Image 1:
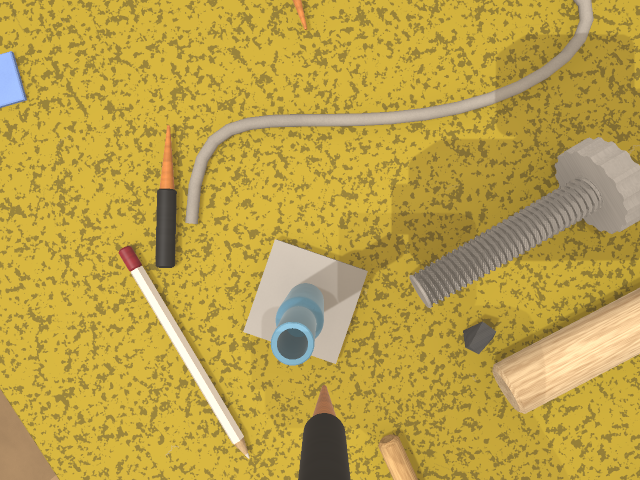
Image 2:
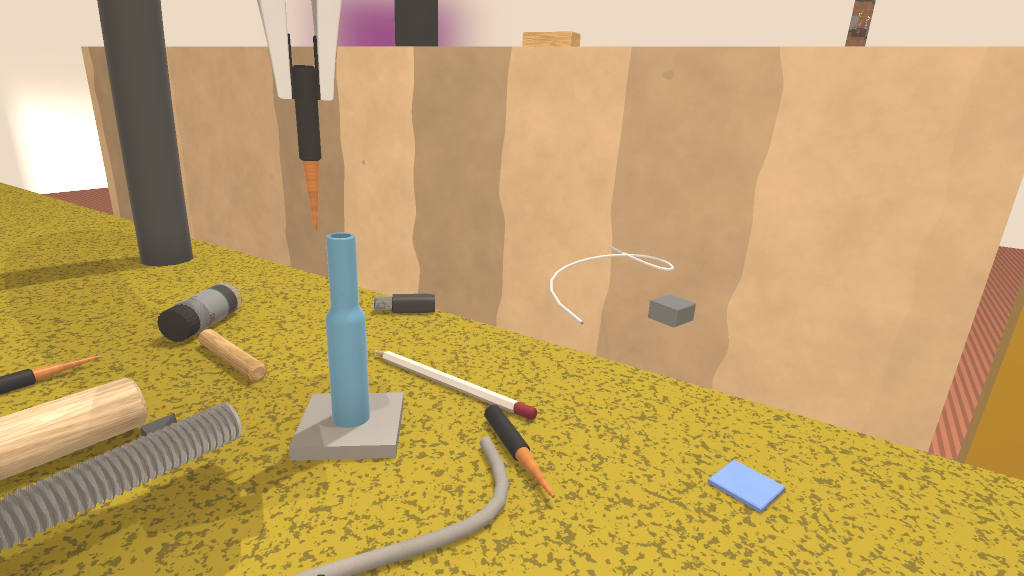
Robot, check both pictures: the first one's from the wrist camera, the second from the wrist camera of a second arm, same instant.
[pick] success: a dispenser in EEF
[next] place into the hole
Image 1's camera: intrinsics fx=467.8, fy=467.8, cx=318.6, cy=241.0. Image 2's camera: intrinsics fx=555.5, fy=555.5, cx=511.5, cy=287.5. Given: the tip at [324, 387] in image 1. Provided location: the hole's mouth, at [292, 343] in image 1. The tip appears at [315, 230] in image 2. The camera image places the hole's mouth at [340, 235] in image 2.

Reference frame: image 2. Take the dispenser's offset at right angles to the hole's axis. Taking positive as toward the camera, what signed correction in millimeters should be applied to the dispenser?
+13 mm
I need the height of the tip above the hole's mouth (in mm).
0 mm
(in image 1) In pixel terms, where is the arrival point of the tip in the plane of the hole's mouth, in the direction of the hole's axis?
[324, 387]
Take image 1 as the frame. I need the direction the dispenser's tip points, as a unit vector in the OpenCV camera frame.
[0.01, 0.00, 1.00]
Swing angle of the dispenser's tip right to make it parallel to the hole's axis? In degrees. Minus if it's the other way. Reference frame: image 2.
0
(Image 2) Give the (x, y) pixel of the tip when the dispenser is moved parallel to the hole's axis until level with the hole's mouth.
[315, 230]
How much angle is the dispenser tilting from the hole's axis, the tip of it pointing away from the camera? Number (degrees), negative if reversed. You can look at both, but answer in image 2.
0
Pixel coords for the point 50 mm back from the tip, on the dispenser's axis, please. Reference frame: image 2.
[308, 128]
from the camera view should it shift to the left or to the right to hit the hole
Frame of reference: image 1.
to the left
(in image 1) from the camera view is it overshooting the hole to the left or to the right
to the right
